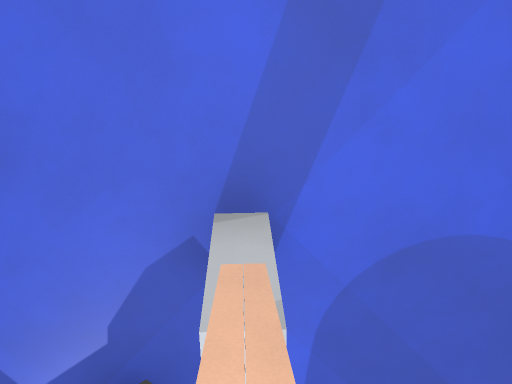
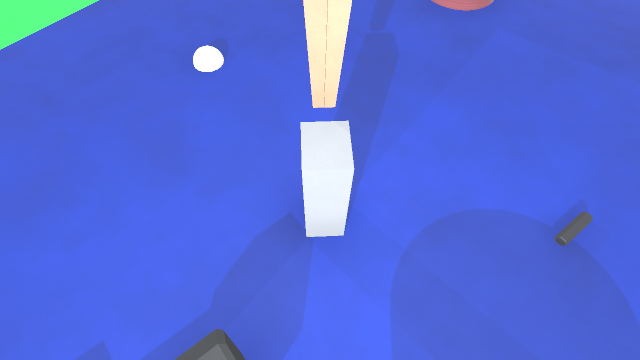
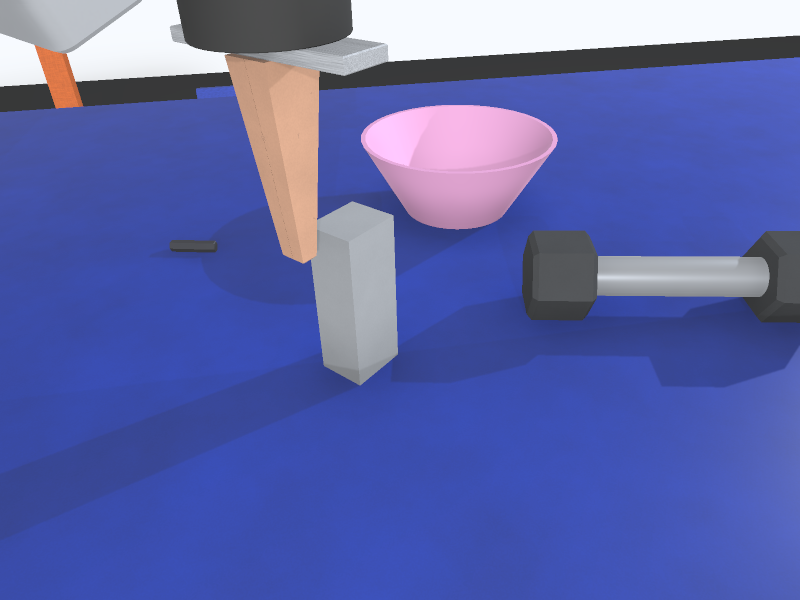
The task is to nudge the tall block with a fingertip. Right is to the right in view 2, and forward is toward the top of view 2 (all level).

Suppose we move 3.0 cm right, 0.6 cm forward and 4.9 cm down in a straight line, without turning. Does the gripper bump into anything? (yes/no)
no
